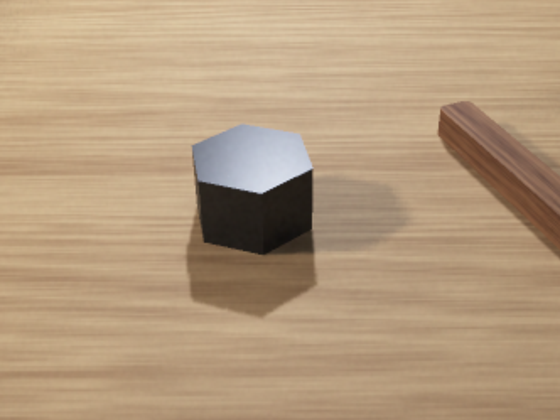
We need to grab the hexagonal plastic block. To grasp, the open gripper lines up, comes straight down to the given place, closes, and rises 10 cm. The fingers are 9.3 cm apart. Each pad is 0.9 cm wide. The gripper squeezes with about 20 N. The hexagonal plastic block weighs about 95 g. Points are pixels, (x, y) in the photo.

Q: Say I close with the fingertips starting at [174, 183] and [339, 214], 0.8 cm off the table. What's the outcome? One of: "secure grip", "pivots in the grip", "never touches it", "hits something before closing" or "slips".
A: secure grip
